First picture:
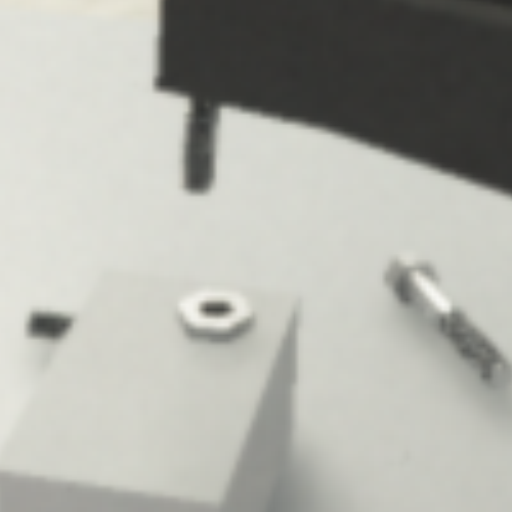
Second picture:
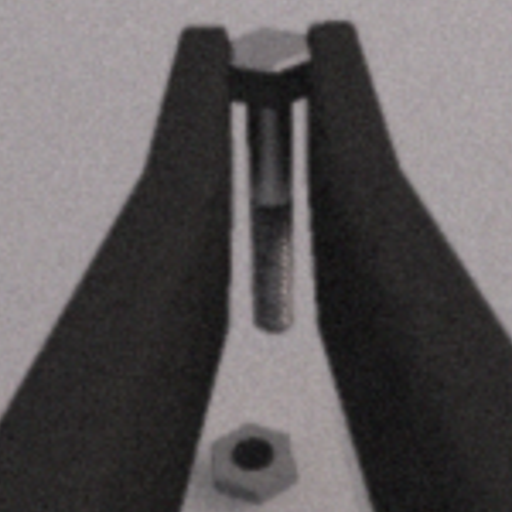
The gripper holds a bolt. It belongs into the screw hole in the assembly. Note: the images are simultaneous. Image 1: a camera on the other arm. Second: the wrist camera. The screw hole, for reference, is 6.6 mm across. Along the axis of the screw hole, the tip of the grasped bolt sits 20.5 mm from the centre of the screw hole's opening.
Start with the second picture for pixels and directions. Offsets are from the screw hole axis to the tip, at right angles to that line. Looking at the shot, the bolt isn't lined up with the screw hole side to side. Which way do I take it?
Left
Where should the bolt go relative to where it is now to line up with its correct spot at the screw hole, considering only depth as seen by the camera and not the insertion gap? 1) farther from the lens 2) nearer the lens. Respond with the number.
2
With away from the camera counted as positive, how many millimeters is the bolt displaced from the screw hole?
5.0 mm
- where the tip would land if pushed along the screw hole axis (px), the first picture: (195, 291)
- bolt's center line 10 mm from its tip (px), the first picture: (200, 132)
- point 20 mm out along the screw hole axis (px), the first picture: (216, 205)
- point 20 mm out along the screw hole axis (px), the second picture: (243, 349)
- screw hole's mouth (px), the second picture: (252, 454)
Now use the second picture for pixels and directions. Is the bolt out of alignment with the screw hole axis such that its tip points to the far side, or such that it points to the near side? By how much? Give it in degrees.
3° to the far side
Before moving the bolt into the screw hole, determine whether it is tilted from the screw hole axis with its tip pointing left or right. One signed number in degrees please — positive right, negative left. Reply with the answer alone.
-2
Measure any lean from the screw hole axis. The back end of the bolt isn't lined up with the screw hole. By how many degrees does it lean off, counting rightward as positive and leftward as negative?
+2°
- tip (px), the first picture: (196, 187)
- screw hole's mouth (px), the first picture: (215, 308)
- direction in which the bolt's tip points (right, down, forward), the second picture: [0.07, 0.82, 0.57]
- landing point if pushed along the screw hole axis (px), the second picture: (280, 427)
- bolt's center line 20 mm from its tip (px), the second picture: (271, 205)
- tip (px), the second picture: (273, 321)
